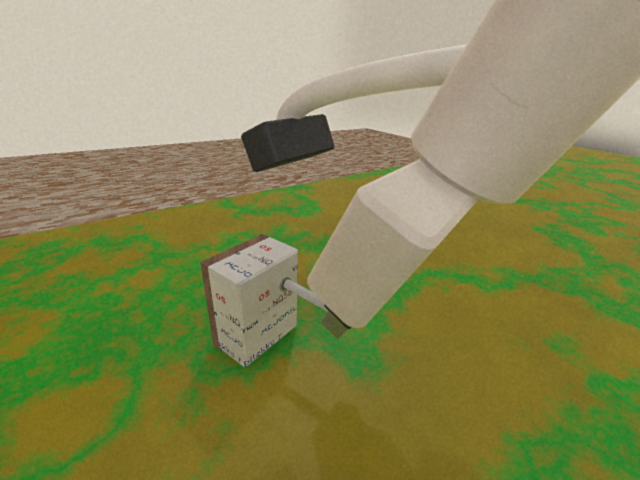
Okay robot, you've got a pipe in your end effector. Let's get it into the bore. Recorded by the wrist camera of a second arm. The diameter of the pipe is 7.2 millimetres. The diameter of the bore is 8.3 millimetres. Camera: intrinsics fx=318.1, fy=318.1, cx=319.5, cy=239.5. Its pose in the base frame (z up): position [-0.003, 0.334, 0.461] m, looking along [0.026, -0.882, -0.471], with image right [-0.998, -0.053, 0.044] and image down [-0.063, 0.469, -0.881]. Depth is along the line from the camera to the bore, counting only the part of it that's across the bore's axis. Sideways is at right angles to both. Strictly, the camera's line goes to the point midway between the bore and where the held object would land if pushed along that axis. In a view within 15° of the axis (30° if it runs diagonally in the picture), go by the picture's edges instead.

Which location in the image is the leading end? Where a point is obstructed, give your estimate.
(286, 283)

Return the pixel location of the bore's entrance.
(286, 284)

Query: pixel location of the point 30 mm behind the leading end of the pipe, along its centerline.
(317, 300)

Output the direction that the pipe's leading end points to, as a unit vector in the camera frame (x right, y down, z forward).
[-0.80, -0.34, 0.49]

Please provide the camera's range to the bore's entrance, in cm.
25.5 cm

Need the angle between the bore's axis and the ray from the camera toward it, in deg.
57°

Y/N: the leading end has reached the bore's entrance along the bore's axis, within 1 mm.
Yes

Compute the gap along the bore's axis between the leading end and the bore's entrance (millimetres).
0.8 mm

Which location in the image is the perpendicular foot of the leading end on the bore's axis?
(286, 285)

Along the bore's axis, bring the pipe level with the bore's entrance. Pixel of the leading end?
(285, 283)

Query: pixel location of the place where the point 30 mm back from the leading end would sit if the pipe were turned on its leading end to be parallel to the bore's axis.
(316, 299)

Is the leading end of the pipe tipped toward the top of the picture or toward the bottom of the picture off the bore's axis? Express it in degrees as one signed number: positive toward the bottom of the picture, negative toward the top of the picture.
-1

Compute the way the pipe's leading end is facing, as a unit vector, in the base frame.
[0.83, -0.55, 0.04]

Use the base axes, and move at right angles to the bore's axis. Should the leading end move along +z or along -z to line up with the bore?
-z

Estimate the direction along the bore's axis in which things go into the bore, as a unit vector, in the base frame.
[0.82, -0.57, 0.00]

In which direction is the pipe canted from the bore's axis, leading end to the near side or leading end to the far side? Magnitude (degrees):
Near side, 2°

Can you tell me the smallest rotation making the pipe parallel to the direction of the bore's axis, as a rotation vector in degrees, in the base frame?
[1, 2, -1]

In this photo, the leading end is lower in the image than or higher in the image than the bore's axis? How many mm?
Higher, 1.1 mm

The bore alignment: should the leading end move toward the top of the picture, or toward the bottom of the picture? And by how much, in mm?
Down, 1.1 mm

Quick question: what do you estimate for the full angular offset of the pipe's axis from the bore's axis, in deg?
2°
